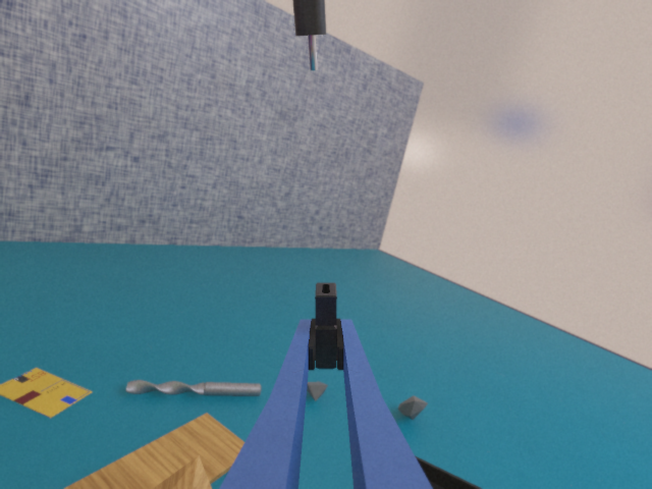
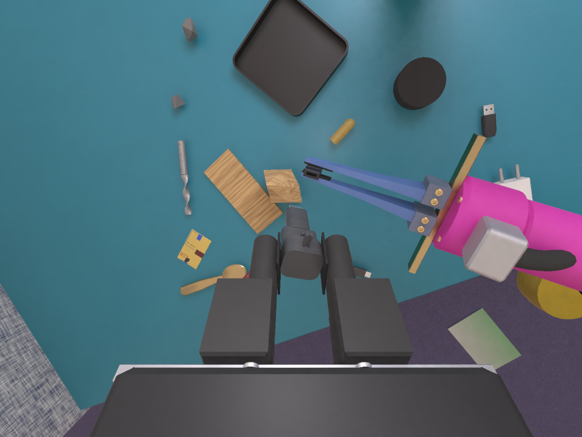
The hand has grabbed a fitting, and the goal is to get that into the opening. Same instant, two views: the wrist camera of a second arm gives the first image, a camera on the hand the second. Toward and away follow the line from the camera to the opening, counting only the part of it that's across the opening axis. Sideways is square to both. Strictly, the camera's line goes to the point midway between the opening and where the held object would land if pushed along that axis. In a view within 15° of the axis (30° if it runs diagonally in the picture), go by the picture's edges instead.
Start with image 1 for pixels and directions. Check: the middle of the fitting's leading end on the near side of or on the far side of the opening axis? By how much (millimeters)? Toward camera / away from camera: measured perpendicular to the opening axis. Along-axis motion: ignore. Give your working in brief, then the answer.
Image 1: tip at x=313, y=69, opening at x=326, y=288
Image 2: tip at x=295, y=206, opening at x=311, y=174
Let g be the gap along the axis, d the offset away from image 1's camera, and s the offset to the right in image 1
s ≈ -3.3 mm
In image 1 it looks 59.4 mm out along the axis: 0.95 g + 0.31 d = 59.4
In image 2 it looks 0.9 mm across the axis (right is positive): -0.97 d - 0.23 s = 0.9
Solving: g = 62.6 mm, d = -0.1 mm
Answer: near side, 0.1 mm
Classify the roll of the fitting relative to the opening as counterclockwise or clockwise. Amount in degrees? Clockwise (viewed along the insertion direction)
clockwise, 1 degree
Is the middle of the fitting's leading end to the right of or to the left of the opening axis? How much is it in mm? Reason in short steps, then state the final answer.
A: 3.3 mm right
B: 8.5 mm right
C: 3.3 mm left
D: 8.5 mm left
Tip at x=313, y=69, opening at x=326, y=288
Gap along the axis ≈ 62.6 mm
Pushed straight in, it lands at x=315, y=288
Its miss has a component of 10.8 px left
Scale that way ≈ 3.27 px/mm
Offset = 10.8 / 3.27 = 3.3 mm
Answer: C
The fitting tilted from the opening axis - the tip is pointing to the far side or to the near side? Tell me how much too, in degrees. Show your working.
Tip at x=313, y=69
10 mm back along its center line: x=311, y=27
If it were straight, that would be at x=313, y=29
The difference has a component of 3.3 px to the near side
At about 1.23 px/mm, that's 3.3 / 1.23 = 2.7 mm
Its back end leans asin(2.7 / 10) = 16° that way, so its tip points to the far side
Answer: far side, 16 degrees
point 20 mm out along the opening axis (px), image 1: x=326, y=223
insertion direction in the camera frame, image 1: [0.00, 0.98, 0.21]
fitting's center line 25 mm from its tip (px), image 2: x=297, y=228
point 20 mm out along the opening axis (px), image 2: x=307, y=181
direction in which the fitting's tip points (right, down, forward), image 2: [-0.04, -0.52, 0.85]
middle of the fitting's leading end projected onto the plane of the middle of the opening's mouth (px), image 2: x=310, y=178
